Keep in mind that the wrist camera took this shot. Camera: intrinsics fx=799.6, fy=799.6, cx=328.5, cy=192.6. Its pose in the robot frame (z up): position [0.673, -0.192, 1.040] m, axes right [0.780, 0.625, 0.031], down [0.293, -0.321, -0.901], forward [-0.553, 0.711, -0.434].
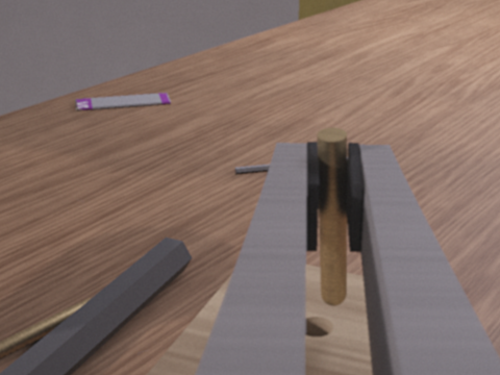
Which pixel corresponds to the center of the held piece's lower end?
(333, 302)
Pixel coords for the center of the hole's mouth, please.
(316, 326)
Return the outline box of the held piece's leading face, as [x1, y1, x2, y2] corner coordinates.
[327, 298, 339, 306]
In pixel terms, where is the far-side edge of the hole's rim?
(316, 316)
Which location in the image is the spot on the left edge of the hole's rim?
(298, 326)
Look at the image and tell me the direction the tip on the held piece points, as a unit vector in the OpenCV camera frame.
[0.01, 0.84, 0.54]
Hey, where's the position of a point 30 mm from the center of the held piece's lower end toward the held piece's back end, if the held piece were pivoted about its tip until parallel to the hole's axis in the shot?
(339, 161)
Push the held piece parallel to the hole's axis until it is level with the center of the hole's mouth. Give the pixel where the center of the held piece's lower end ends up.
(333, 320)
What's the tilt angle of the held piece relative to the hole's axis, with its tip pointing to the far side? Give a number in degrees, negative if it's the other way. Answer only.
7
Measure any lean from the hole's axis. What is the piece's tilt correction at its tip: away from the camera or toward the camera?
The tip needs 7° toward the camera.
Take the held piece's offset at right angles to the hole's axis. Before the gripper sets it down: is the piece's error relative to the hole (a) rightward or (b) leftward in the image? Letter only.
a
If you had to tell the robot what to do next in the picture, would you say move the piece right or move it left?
I'd say move it left.
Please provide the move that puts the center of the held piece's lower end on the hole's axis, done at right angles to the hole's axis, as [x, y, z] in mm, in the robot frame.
[-1.2, -3.8, 0.0]
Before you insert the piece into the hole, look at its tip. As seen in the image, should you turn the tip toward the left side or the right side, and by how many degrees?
The left side, 2 degrees
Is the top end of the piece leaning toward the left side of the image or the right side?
Left side
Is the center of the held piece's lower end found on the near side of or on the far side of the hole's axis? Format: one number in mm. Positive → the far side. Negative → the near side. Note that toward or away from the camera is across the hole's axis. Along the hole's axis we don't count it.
2.3
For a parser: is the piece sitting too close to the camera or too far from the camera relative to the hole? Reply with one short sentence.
It is too far from the camera.
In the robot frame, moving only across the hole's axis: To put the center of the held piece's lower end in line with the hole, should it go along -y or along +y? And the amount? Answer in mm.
-y, 3.8 mm
